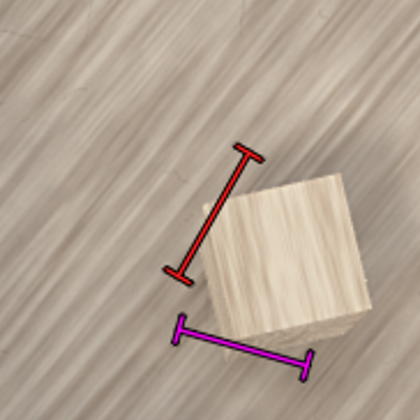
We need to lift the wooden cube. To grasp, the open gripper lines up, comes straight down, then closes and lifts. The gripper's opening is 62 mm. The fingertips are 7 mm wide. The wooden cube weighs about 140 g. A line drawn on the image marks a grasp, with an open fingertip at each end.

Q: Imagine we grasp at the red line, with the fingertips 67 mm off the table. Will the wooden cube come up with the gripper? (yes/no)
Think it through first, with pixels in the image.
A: Open fingertips: [178, 276] and [248, 152]
Way in: clear.
Between the pads: nothing. They close 6 mm short of it.
Answer: no
